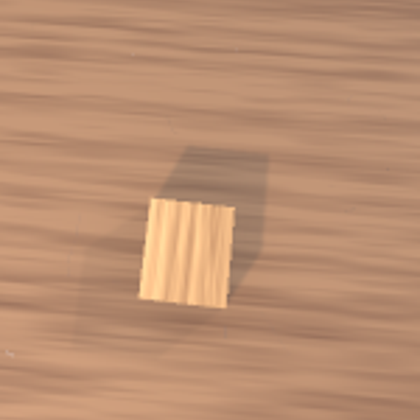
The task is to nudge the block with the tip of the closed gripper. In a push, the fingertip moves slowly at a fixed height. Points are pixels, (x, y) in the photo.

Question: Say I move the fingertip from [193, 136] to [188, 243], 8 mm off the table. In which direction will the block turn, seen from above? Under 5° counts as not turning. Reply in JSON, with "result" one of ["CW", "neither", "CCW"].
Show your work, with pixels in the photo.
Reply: In the photo, it goes mostly down.
The center of mass is at [187, 253].
The push's line passes through the center of mass.
Pushing down, through the center of mass, slides it with almost no turn.
Answer: {"result": "neither"}
